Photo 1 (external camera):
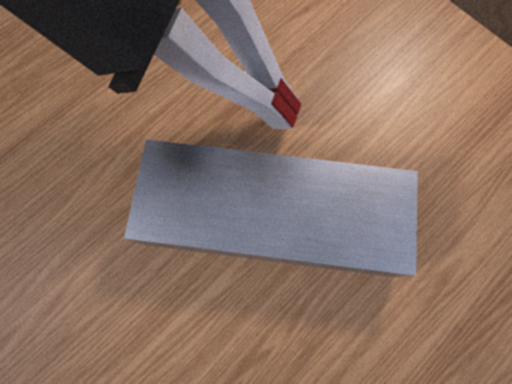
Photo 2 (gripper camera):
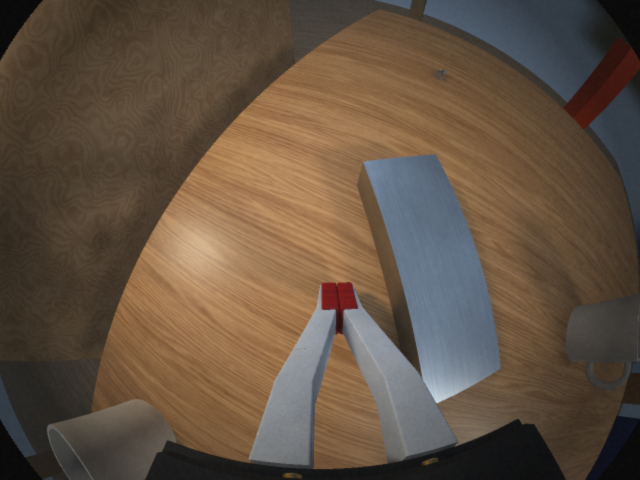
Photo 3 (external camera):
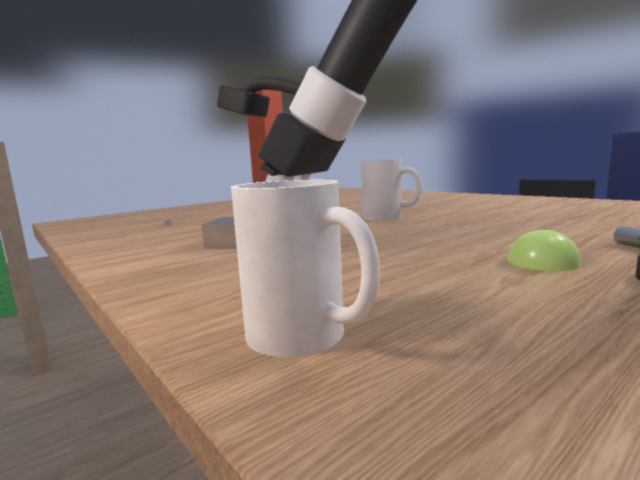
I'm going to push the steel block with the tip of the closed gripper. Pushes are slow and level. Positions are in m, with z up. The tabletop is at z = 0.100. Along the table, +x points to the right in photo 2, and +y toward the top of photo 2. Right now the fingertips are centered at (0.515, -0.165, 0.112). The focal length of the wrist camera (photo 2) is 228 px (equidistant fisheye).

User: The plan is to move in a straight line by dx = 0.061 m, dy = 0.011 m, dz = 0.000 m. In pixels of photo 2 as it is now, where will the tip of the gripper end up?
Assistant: (419, 276)

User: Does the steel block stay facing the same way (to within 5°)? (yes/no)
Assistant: yes

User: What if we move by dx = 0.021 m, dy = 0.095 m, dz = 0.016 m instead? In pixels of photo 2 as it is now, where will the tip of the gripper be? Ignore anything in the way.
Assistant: (363, 161)
